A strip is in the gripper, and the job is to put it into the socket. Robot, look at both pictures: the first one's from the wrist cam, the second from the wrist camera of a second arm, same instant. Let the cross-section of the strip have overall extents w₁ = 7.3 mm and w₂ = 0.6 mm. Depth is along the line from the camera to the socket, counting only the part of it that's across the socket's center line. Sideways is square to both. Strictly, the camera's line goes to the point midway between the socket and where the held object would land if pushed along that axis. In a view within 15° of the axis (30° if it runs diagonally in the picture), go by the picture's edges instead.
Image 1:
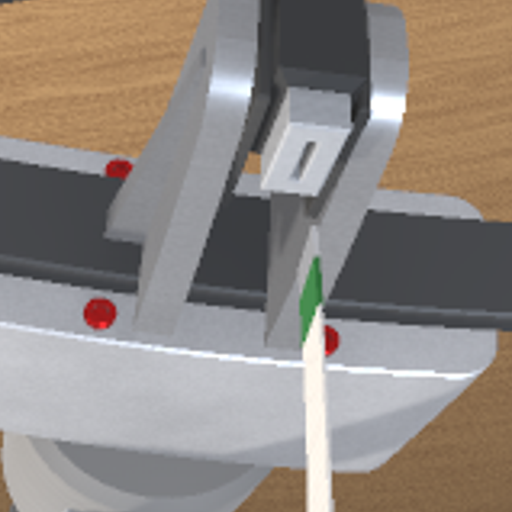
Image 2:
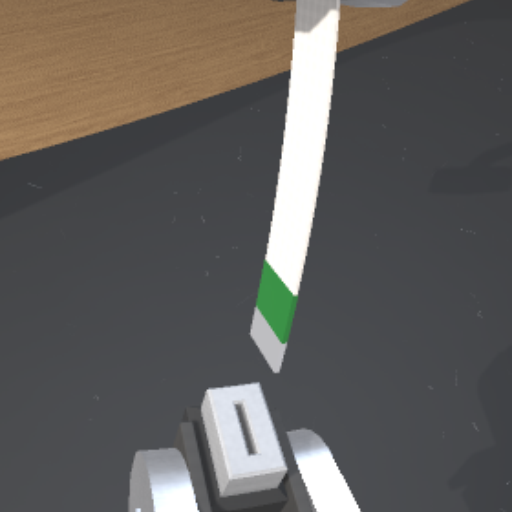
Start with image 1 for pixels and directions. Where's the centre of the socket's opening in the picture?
(304, 163)
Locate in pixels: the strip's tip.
(307, 248)
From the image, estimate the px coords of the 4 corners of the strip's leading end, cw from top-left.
(311, 224), (317, 225), (303, 270), (297, 269)
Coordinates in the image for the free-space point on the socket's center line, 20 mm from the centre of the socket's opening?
(300, 328)
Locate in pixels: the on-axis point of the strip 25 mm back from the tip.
(318, 461)
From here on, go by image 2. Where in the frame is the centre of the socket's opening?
(246, 426)
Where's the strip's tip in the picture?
(264, 352)
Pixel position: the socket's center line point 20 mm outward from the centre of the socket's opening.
(289, 317)
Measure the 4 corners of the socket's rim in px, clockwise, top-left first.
(235, 402), (243, 401), (258, 452), (249, 453)
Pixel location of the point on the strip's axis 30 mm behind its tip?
(309, 86)
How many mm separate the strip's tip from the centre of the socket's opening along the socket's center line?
12.0 mm
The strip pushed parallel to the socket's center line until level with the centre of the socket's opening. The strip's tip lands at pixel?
(241, 412)
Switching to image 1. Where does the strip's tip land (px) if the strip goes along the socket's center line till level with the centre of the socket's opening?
(308, 151)
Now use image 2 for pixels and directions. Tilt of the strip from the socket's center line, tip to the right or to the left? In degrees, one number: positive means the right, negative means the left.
+5.1
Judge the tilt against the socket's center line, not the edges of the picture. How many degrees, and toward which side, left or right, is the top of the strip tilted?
5.1 degrees, left
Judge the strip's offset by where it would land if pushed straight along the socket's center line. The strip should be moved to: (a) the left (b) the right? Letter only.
b
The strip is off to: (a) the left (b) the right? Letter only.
a
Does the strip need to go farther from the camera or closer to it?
Closer to the camera, by 1.9 mm.
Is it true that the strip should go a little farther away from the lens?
No
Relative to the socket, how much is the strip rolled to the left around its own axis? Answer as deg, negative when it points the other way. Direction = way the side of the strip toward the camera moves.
-3.9
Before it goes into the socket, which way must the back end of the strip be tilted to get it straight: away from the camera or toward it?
The back end must be tilted 10.2° toward the camera.
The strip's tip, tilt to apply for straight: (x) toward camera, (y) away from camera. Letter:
y
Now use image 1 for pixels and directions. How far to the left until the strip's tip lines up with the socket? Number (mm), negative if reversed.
+0.5
